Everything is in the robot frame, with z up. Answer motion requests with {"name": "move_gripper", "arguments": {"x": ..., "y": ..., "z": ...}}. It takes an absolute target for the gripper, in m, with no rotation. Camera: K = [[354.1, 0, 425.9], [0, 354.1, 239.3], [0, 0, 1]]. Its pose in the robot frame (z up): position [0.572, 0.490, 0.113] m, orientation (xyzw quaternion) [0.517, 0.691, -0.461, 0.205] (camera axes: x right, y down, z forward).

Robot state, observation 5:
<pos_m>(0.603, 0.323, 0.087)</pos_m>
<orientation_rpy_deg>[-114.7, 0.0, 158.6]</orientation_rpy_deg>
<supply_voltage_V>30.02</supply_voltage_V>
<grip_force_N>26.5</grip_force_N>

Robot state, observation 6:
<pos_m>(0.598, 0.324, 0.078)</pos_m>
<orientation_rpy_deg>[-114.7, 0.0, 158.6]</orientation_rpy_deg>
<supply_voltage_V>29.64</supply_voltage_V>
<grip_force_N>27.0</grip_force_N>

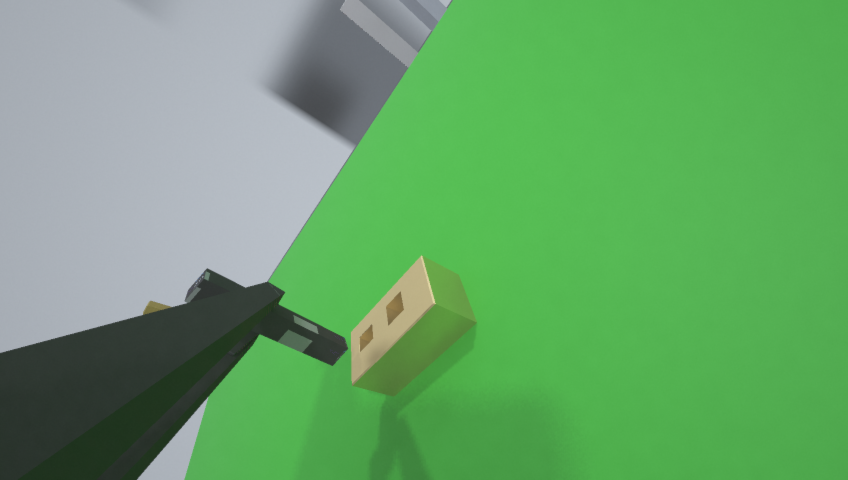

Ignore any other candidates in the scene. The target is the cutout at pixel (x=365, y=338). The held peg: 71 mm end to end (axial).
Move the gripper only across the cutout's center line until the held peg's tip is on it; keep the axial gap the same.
{"name": "move_gripper", "arguments": {"x": 0.588, "y": 0.325, "z": 0.078}}

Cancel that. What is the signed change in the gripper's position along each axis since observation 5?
(-0.005, 0.001, -0.009)

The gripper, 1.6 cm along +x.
{"name": "move_gripper", "arguments": {"x": 0.614, "y": 0.324, "z": 0.078}}
